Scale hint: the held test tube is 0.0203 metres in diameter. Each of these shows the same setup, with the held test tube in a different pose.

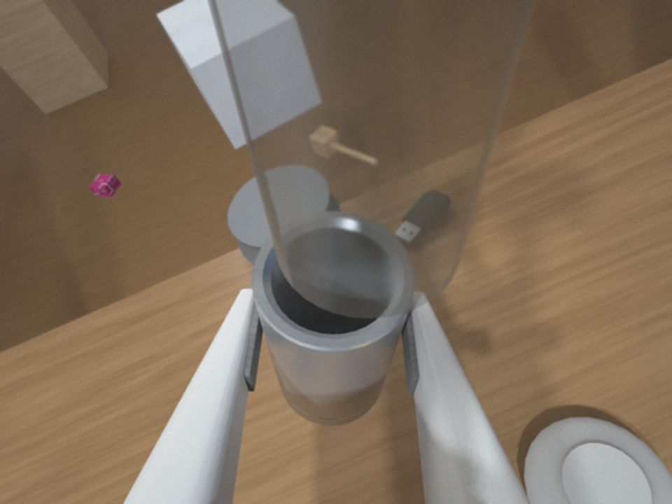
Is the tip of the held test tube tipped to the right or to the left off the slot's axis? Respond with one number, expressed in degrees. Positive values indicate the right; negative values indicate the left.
4
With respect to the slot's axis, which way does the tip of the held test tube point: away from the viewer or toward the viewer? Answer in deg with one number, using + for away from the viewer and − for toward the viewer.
-3
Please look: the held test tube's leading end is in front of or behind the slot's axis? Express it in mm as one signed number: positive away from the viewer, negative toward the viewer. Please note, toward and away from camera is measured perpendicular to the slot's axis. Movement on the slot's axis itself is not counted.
-14.7
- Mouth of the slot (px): (333, 272)

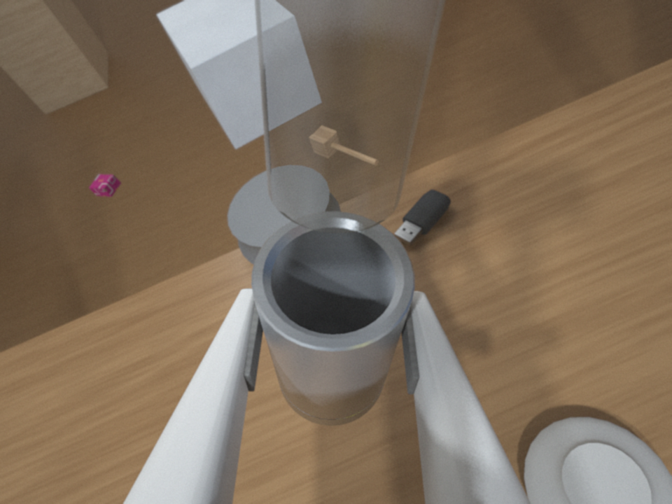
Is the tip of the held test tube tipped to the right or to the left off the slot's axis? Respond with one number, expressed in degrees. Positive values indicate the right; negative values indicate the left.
-3
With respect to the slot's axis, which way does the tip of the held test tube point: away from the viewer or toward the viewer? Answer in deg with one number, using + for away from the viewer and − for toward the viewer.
-7
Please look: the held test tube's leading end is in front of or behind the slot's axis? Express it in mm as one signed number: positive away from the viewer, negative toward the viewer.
2.5
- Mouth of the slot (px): (333, 272)

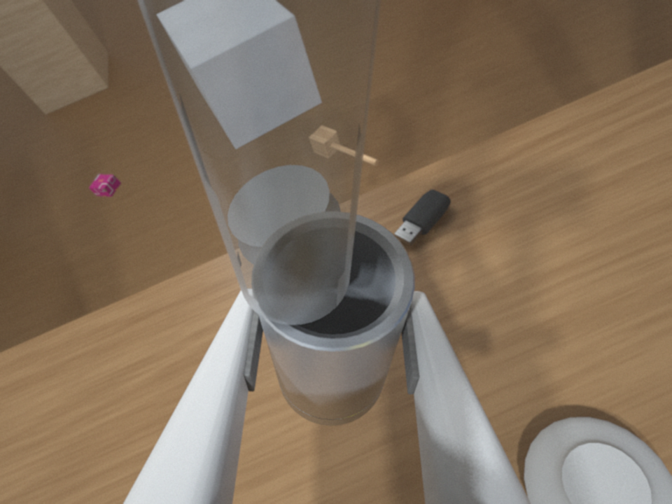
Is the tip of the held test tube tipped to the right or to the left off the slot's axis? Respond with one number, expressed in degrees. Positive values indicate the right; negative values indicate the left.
0
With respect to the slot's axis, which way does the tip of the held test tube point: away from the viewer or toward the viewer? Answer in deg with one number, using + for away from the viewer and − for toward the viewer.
3
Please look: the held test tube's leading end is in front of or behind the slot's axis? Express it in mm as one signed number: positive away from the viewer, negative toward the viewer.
-0.7
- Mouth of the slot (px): (333, 272)

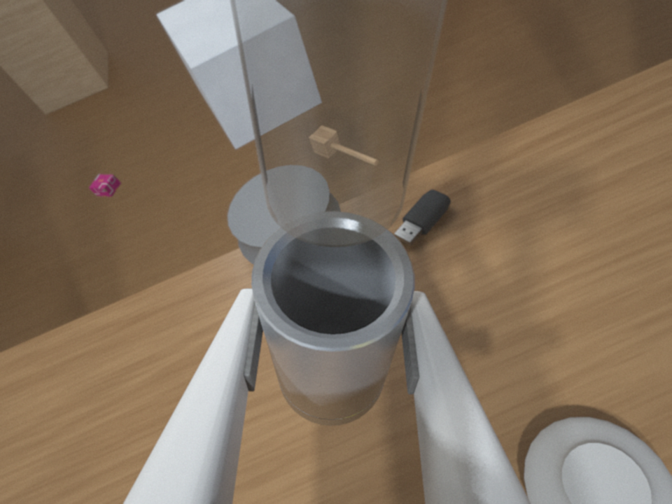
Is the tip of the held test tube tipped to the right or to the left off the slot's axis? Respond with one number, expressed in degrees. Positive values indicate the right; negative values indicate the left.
0
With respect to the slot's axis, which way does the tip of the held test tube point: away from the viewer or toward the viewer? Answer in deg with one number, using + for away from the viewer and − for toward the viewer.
0
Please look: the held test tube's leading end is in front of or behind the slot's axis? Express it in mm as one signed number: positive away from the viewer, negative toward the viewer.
0.0
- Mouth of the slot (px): (333, 272)

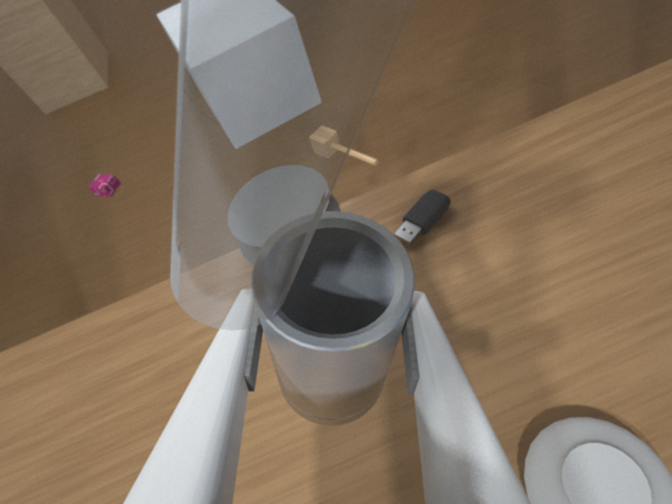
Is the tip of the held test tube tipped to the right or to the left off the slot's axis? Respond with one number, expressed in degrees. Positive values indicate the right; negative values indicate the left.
-17
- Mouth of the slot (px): (333, 272)

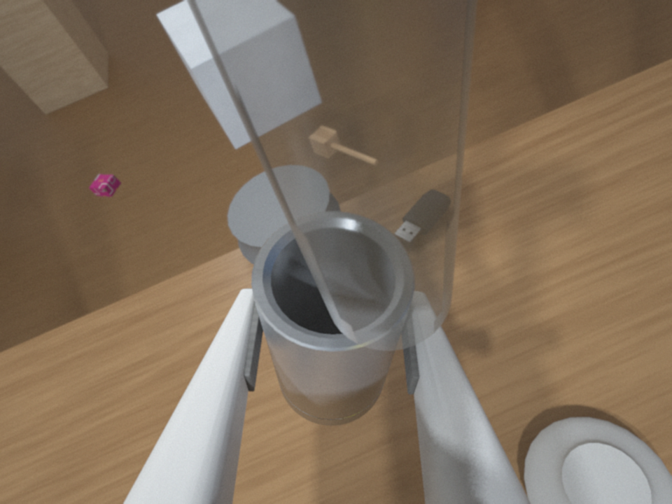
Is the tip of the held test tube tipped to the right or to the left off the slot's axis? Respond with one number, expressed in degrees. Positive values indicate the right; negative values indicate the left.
11
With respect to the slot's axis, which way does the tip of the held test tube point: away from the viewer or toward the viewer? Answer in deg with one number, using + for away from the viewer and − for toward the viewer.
3
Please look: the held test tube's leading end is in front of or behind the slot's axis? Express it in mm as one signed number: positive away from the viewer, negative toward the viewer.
-7.2
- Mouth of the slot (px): (333, 272)
